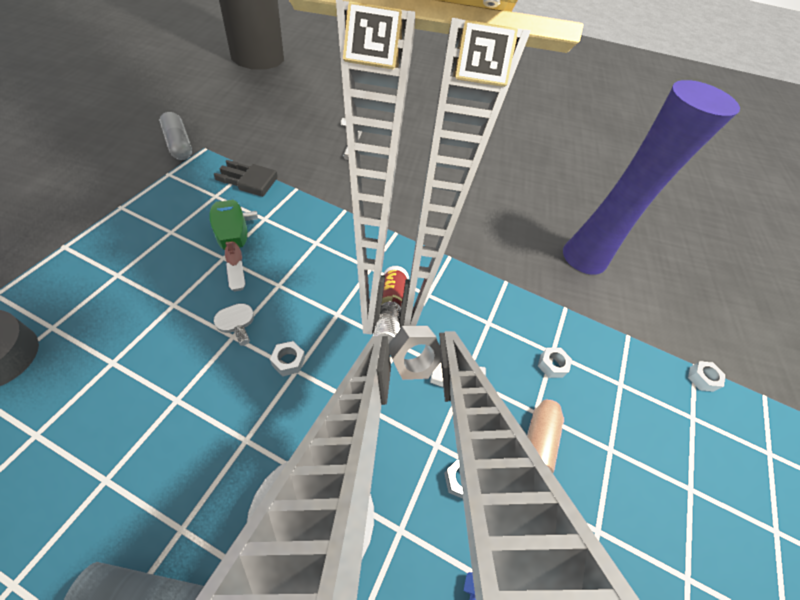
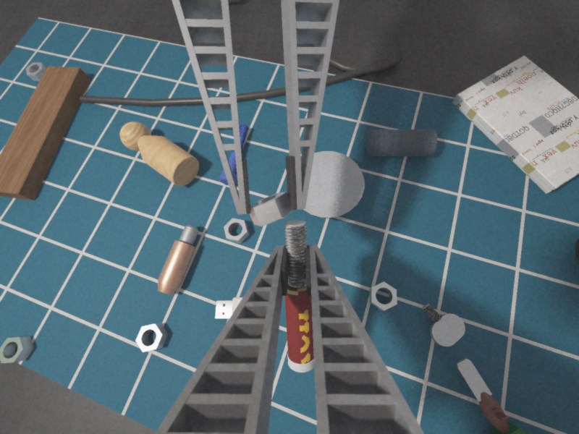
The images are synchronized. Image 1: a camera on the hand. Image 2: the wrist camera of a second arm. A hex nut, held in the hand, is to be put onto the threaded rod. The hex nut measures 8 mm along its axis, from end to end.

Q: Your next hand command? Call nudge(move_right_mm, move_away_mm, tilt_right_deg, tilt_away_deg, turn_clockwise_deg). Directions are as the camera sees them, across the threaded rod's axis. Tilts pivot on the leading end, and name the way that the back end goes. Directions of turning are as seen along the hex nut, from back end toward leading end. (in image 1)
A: nudge(-9.2, 2.0, -19, 0, 0)
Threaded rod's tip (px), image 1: x=385, y=344
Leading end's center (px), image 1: x=411, y=346
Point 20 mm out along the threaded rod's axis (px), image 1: x=380, y=375
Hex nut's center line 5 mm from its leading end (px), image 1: x=415, y=353
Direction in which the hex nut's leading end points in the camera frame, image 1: [-0.29, -0.39, 0.88]
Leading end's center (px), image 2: x=274, y=217
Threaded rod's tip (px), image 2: x=295, y=222
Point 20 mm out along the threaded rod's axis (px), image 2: x=293, y=177
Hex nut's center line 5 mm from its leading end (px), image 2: x=269, y=207
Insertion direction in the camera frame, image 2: [0.05, 0.97, 0.23]
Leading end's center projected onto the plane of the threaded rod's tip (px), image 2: x=274, y=224
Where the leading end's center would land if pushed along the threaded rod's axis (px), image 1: x=411, y=341
